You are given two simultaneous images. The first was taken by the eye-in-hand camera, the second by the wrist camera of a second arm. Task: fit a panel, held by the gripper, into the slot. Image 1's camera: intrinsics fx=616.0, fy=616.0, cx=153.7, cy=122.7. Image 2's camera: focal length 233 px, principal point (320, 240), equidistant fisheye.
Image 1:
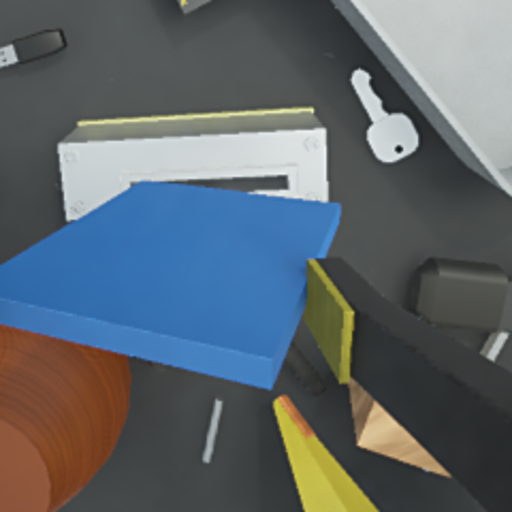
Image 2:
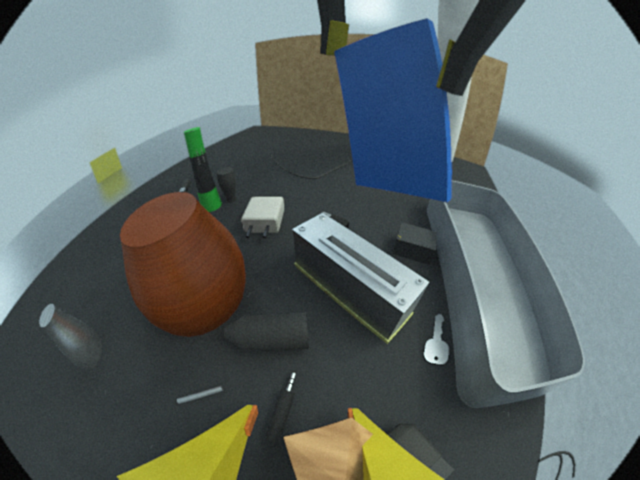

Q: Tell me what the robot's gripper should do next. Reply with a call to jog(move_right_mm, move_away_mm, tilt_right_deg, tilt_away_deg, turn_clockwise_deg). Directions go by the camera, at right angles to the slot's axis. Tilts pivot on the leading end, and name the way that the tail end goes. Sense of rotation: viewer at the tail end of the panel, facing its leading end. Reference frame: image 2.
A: jog(-15.0, -5.3, 14, -10, -5)
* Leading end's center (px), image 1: (234, 199)
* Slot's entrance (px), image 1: (208, 186)
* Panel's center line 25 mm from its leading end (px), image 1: (209, 224)
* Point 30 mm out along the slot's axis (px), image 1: (206, 211)
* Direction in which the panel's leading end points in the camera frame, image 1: [0.40, -0.17, 0.90]
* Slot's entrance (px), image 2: (360, 258)
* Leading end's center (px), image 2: (398, 190)
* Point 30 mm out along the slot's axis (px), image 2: (366, 224)
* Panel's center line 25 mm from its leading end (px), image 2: (395, 147)
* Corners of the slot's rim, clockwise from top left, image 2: (325, 238), (331, 234), (399, 281), (394, 287)
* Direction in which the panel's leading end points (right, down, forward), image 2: [0.17, 0.87, 0.46]
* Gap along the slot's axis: 54.2 mm
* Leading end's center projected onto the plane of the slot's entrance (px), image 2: (382, 257)
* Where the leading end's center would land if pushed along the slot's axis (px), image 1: (232, 156)
